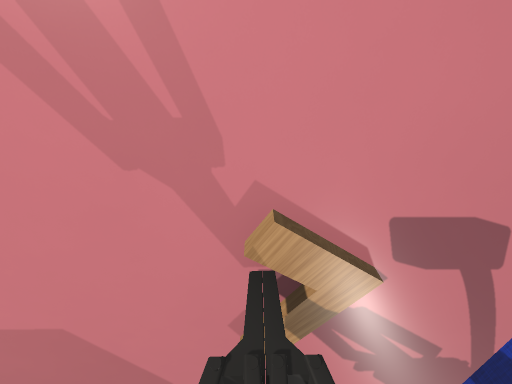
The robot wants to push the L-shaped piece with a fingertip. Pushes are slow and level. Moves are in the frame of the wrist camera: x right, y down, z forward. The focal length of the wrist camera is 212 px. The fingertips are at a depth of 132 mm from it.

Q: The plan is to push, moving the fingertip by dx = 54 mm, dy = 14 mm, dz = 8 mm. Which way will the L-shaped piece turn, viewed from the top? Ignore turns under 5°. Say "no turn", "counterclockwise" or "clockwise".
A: clockwise

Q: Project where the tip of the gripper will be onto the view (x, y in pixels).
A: (344, 293)

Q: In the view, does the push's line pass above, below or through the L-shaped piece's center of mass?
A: Above it
